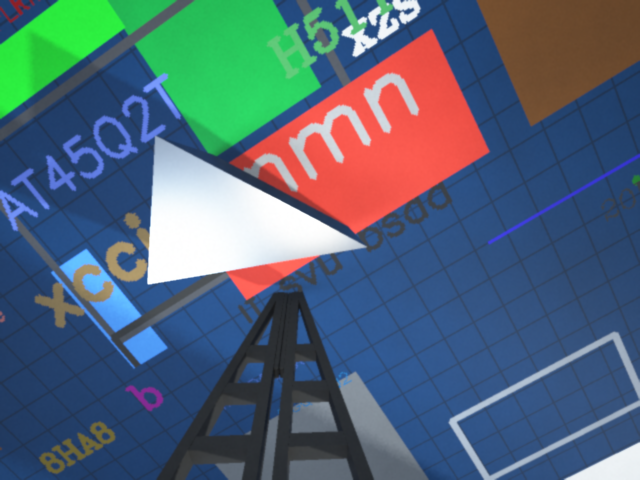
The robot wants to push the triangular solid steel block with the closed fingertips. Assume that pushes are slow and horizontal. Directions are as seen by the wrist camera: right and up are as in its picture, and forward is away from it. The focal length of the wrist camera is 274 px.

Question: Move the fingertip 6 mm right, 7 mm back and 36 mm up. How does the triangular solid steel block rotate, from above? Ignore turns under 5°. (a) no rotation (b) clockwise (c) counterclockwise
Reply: c

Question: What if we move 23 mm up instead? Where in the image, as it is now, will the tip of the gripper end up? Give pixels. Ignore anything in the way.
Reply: (288, 239)

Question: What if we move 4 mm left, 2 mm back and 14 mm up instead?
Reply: (277, 261)
